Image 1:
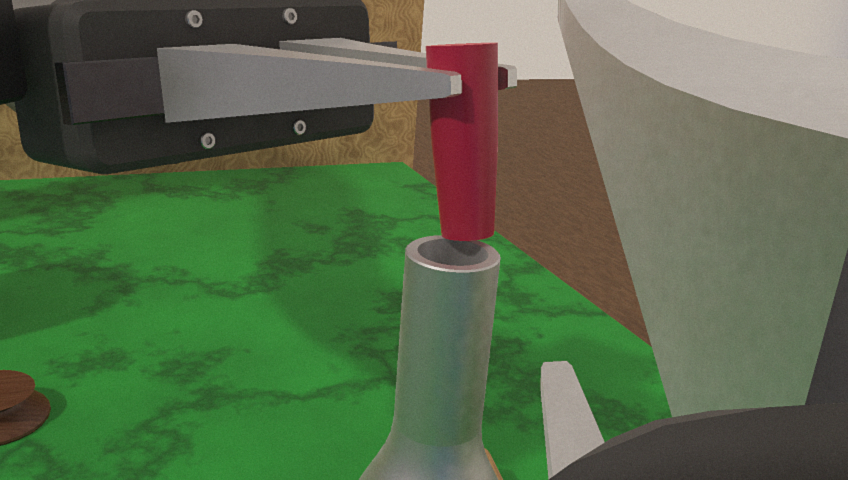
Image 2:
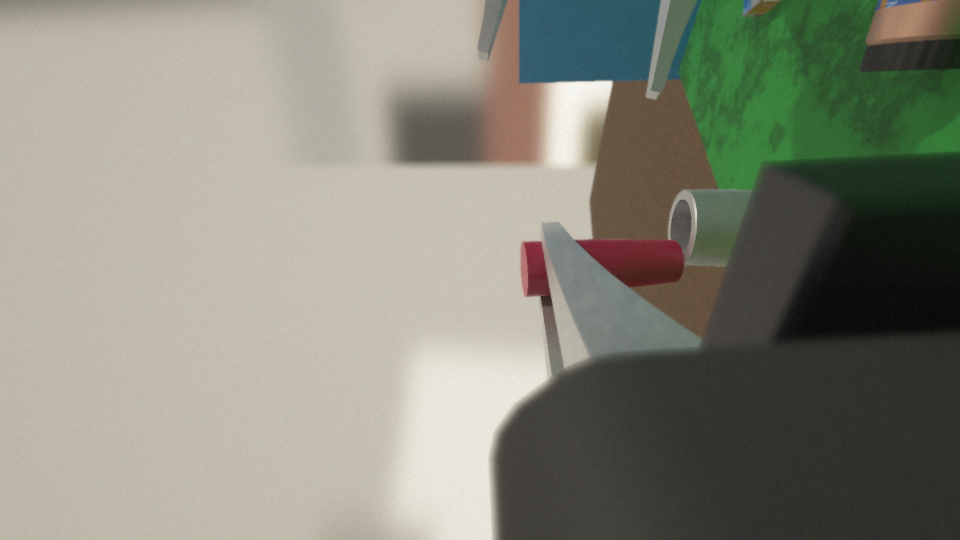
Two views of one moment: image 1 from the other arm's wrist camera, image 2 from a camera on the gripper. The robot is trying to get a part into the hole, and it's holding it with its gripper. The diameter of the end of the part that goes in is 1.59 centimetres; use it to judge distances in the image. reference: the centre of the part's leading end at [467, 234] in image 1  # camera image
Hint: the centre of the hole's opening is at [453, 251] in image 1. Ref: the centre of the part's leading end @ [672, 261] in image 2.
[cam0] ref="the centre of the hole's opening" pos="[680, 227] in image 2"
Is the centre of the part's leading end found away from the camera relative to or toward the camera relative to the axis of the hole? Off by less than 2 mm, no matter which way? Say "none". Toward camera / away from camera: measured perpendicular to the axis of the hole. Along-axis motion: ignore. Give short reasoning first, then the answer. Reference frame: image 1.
Image 1: tip at [467, 234], hole at [453, 251]
Image 2: tip at [672, 261], hole at [680, 227]
Let g be the gap along the axis, d the offset away from image 1's camera, and s the offset to the right in image 1
s ≈ 3.1 mm
In image 1 it looks 4.6 mm out along the axis: 0.93 g + 0.37 d = 4.6
In image 2 it looks 10.1 mm across the axis (down is positive): 0.97 d + 0.24 s = 10.1
Solving: g = 1.1 mm, d = 9.6 mm
Answer: Away

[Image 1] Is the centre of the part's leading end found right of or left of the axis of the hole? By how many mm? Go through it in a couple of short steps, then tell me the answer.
Tip at [467, 234], hole at [453, 251]
Gap along the axis ≈ 1.2 mm
Pushed straight in, it lands at [467, 238]
Its miss has a component of 13.0 px right
Scale that way ≈ 4.16 px/mm
Offset = 13.0 / 4.16 = 3.1 mm
Answer: Right, 3.1 mm

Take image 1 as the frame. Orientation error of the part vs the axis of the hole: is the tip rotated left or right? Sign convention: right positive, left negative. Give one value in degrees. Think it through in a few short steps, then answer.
Tip at [467, 234]
30 mm back along its center line: [463, 111]
If it were straight, that would be at [479, 113]
The difference has a component of 15.8 px left
At about 4.26 px/mm, that's 15.8 / 4.26 = 3.7 mm
Its back end leans asin(3.7 / 30) = 7° that way, so its tip points right
Answer: 7

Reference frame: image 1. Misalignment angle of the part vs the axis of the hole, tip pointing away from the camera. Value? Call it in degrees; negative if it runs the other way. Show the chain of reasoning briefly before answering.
Tip at [467, 234]
30 mm back along its center line: [463, 111]
If it were straight, that would be at [479, 113]
The difference has a component of 2.8 px away from the camera
At about 0.9 px/mm, that's 2.8 / 0.9 = 3.1 mm
Its back end leans asin(3.1 / 30) = 6° that way, so its tip points toward the camera
Answer: -6
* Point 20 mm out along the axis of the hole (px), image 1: [460, 170]
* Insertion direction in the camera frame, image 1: [-0.07, 0.93, 0.35]
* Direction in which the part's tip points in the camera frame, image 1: [0.04, 0.97, 0.25]
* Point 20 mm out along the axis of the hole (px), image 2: [611, 226]
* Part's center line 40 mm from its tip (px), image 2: [541, 268]
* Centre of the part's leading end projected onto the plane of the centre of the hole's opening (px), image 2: [677, 261]

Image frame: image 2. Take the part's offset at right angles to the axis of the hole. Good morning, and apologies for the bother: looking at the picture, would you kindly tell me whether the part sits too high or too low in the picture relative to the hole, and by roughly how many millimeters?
Too low, by 10.1 mm
